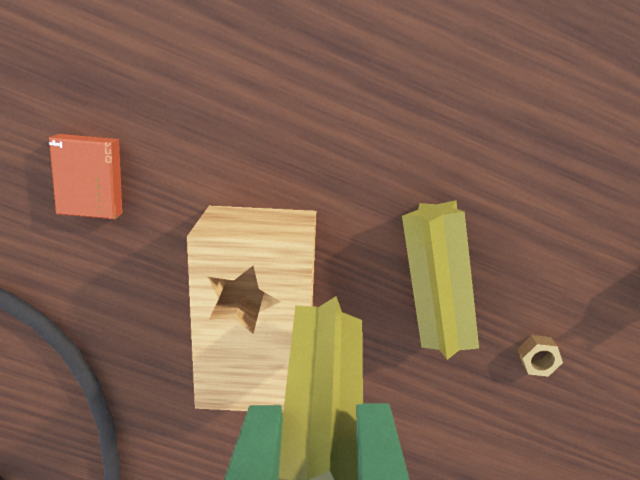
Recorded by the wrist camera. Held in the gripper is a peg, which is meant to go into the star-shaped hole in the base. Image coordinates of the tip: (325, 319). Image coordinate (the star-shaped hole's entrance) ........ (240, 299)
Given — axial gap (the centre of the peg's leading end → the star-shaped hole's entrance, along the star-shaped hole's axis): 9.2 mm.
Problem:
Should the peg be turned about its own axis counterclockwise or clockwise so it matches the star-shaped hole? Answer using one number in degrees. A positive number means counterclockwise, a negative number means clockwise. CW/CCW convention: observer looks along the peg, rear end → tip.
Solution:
-4.1

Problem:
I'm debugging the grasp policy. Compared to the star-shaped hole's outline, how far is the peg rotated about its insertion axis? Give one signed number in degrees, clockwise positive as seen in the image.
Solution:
-4.1°

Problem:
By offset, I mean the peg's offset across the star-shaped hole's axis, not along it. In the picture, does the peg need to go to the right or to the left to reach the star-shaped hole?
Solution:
It needs to go to the left.

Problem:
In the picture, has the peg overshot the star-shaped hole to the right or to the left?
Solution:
It has overshot to the right.

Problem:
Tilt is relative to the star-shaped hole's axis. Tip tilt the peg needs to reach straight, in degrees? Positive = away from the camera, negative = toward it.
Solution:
+19.4°

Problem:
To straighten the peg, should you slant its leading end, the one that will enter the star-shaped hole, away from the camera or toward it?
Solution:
away

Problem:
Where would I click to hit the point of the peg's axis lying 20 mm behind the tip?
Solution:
(322, 378)

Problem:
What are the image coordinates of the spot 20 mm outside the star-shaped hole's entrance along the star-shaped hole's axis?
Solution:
(229, 333)

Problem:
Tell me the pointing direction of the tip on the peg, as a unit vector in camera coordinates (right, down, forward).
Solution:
[0.04, -0.65, 0.76]

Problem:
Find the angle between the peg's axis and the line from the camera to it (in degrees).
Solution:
48.7

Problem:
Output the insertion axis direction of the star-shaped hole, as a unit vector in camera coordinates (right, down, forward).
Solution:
[0.02, -0.35, 0.93]

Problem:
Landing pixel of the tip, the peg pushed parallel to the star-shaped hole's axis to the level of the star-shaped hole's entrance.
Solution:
(326, 305)

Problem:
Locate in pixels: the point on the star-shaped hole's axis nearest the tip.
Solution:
(235, 314)

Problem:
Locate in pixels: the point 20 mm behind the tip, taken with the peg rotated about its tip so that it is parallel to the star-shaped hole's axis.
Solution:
(324, 358)
